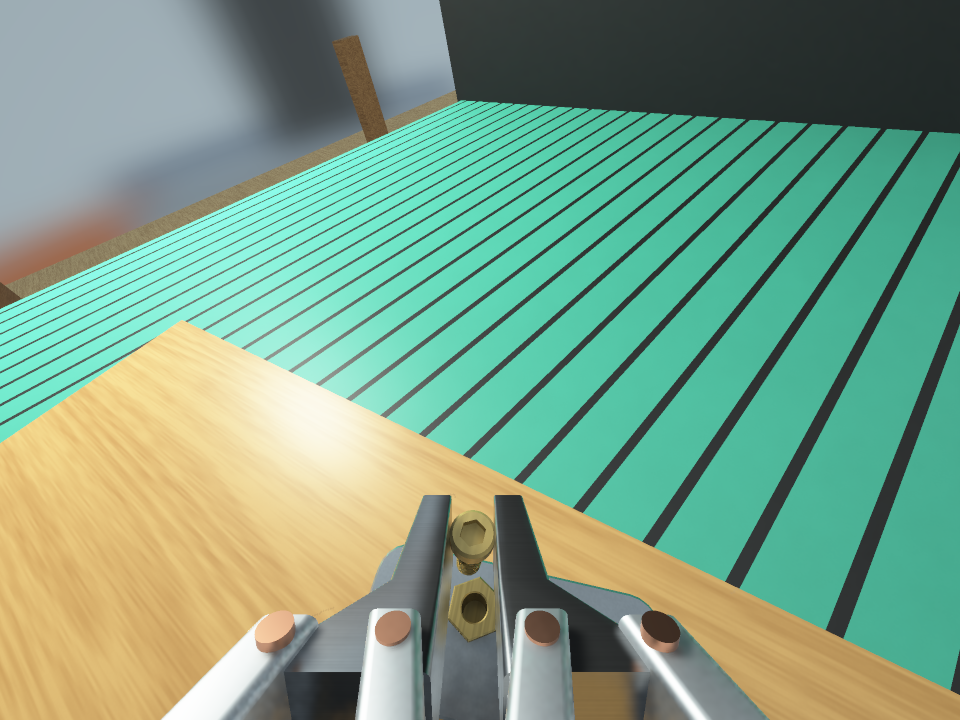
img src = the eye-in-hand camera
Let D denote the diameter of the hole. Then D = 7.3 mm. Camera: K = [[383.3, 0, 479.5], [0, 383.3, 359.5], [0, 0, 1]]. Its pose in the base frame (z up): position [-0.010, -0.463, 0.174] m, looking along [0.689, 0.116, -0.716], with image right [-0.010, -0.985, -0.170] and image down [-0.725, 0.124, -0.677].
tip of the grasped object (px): [468, 562]
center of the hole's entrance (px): [474, 607]
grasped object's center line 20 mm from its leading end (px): [472, 535]
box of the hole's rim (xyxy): [461, 592, 487, 622]
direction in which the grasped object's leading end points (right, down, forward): [-0.06, 0.66, 0.75]
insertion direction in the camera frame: [0.00, 0.66, 0.75]
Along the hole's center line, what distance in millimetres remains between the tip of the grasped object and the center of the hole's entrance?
Hard to tell when looking along the axis: about 17 to 31 mm. A look from the side would settle it.
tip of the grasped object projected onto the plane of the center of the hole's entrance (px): [470, 586]
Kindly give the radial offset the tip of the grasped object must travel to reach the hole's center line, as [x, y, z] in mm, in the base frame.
[-5.1, -1.0, -0.4]
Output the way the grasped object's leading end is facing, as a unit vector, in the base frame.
[0.03, 0.23, -0.97]
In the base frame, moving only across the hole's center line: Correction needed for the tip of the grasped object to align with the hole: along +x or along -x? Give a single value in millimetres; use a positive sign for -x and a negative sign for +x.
5
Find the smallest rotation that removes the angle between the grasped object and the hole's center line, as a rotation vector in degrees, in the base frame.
[-4, 0, 0]
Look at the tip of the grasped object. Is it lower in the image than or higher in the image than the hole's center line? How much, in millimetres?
higher, 5 mm
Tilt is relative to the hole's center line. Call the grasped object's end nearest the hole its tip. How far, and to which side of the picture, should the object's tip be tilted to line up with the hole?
4° to the right
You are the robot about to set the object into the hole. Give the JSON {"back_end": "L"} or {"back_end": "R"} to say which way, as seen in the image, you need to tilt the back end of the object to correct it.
{"back_end": "L"}
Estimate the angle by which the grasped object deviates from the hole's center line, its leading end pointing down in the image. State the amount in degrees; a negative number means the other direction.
0
